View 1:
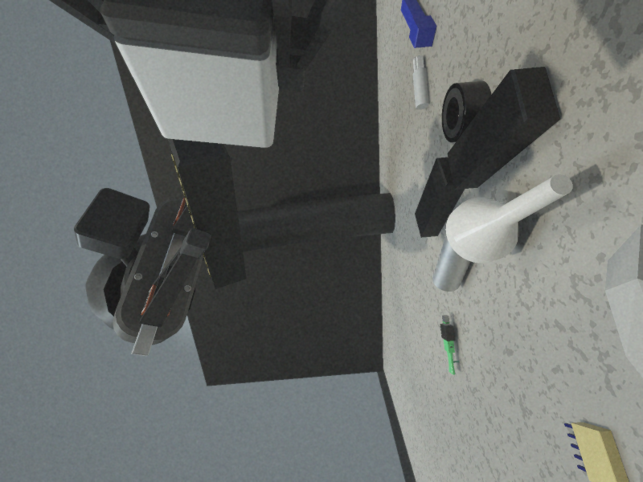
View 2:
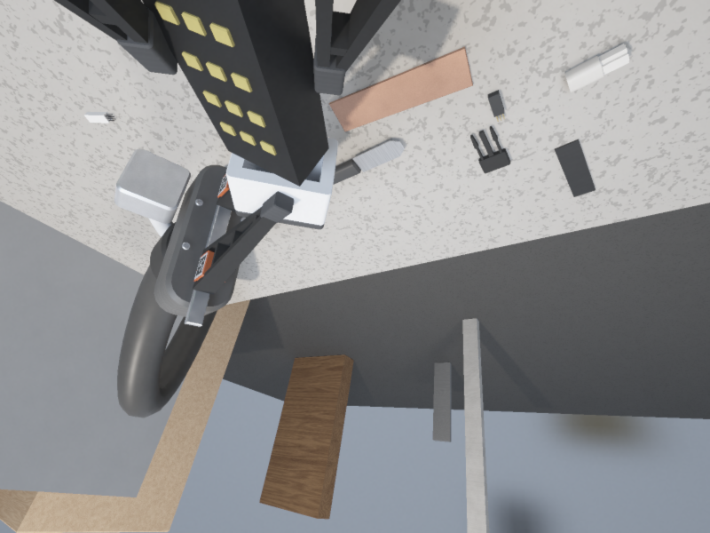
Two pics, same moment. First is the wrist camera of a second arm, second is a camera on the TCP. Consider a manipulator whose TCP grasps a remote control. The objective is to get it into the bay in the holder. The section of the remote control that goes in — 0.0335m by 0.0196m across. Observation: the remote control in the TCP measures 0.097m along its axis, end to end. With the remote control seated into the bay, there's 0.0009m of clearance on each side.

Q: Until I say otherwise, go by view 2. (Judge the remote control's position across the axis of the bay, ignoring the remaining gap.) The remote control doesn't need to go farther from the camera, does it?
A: Yes, it does.
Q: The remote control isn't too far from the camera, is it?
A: No, it isn't.
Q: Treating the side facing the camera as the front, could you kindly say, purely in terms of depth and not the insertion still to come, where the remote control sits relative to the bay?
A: In front of it
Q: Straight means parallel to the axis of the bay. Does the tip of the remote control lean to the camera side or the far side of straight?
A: It leans to the camera side, by 2°.
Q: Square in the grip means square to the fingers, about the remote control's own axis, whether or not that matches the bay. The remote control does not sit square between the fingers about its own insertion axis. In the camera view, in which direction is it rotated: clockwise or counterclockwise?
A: Clockwise
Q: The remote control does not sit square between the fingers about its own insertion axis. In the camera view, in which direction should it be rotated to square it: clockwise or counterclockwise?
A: Counterclockwise
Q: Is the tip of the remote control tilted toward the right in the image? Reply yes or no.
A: yes
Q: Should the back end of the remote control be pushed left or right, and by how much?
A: Right, 14°
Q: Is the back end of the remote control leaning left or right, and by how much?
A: Left, 14°
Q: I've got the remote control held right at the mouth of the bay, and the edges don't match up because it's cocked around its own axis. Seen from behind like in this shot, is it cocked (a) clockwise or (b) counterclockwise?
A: a
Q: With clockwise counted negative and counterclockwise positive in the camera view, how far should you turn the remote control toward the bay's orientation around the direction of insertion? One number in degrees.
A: +26°
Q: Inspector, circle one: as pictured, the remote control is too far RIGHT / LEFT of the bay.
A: Left
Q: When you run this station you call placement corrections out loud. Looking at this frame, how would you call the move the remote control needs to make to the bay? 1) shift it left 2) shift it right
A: 2
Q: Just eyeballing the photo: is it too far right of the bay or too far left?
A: It's too far left.
